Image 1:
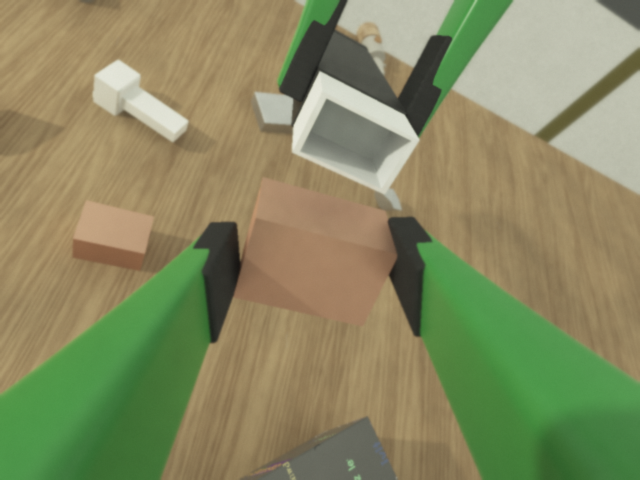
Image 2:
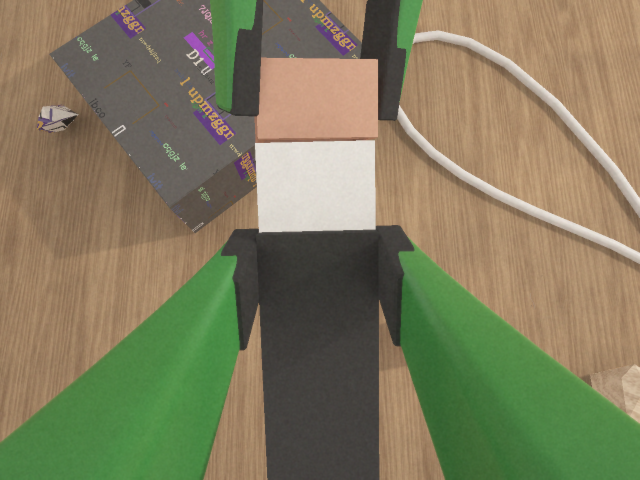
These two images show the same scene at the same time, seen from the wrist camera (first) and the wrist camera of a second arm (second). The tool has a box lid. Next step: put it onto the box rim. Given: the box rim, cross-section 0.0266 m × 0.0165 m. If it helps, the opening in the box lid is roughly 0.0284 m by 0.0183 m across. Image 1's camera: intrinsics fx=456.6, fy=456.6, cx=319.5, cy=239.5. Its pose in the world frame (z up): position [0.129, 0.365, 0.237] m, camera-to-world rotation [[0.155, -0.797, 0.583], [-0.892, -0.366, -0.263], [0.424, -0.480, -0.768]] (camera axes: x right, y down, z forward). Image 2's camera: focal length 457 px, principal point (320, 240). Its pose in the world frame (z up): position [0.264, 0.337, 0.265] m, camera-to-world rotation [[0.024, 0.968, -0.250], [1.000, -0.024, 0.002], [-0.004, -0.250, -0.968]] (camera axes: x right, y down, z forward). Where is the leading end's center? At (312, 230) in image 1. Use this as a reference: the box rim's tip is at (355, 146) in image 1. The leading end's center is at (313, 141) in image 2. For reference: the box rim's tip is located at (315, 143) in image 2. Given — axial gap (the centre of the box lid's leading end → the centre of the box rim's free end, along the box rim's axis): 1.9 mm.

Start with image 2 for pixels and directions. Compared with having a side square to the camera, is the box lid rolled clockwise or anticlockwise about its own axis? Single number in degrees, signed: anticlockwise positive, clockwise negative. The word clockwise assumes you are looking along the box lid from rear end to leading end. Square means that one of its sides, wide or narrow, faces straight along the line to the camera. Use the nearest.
9
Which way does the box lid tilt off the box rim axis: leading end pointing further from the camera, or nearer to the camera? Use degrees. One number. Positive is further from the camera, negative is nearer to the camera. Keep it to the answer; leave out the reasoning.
0
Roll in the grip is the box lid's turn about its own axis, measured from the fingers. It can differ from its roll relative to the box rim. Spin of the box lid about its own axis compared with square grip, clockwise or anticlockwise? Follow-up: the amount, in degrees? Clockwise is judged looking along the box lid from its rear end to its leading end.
19° clockwise
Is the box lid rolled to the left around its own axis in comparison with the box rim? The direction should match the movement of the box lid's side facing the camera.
No
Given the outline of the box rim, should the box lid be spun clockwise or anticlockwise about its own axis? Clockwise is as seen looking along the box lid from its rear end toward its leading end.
Clockwise
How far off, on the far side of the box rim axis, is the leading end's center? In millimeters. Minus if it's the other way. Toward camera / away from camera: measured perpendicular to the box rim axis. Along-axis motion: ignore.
25
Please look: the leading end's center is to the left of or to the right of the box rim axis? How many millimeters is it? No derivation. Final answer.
1 mm left
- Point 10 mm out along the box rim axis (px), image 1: (359, 162)
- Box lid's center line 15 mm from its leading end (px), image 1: (313, 262)
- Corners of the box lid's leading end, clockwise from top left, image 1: (263, 176), (385, 210), (355, 276), (243, 249)
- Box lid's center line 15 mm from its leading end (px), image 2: (311, 88)
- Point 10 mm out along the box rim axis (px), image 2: (314, 100)
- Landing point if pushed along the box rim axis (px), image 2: (313, 147)
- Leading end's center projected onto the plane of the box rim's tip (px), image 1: (312, 226)
